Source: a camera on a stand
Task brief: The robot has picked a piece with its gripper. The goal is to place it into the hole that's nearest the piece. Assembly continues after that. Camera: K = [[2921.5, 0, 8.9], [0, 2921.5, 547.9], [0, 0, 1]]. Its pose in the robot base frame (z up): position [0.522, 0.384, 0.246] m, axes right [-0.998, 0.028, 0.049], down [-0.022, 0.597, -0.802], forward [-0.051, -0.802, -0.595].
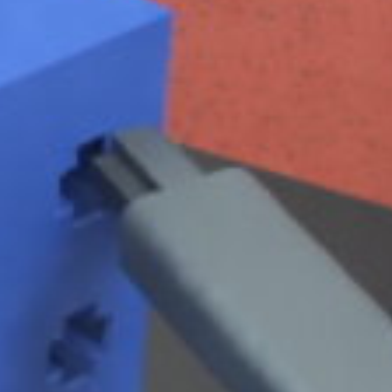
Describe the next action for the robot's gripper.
Tilt the piece's tail end 13.4 degrees toward the top of the picture and 15.4 degrees away from the viewer, pivoting on its tip. Roll it 8.3 degrees clockwise, as seen from its tail end. Move the piece 3.6 mm toward the bottom of the picture. Then guide it straight in.
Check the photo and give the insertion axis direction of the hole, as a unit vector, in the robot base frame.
[0.69, -0.72, 0.00]
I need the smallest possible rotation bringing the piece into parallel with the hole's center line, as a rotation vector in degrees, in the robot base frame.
[1, 1, 20]
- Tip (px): (129, 161)
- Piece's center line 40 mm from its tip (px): (313, 361)
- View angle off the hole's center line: 54.9 degrees
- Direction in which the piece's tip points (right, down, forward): [-0.42, -0.58, 0.69]
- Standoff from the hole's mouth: 3.0 mm
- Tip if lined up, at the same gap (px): (112, 191)
